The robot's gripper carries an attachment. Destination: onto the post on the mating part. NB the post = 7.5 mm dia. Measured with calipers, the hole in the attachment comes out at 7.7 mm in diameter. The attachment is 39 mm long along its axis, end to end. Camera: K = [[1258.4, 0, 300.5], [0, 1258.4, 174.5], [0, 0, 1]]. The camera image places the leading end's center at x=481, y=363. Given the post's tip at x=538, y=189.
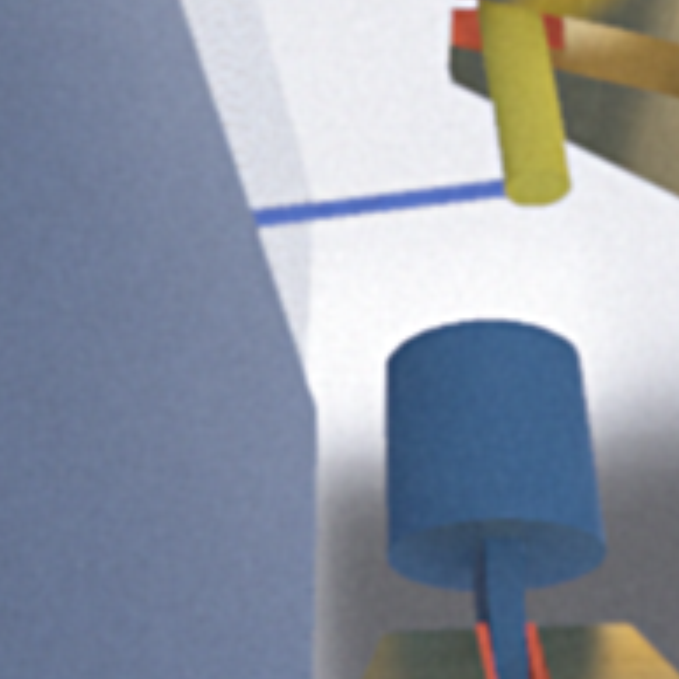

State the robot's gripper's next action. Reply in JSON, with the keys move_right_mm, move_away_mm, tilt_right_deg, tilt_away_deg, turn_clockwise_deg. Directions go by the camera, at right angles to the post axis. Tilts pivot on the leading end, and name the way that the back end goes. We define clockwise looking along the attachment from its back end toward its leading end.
{"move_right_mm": 8.1, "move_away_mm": 11.7, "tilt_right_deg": 2, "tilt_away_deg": 0, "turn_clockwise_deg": 0}
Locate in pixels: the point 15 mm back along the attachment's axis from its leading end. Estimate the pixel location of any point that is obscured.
x=493, y=524
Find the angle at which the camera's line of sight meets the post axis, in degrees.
56
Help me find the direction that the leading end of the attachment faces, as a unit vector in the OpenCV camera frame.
[0.02, -0.81, 0.59]
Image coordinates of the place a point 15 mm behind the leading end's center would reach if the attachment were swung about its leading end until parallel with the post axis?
x=501, y=524
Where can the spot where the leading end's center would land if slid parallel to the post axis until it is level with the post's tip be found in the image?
x=452, y=136
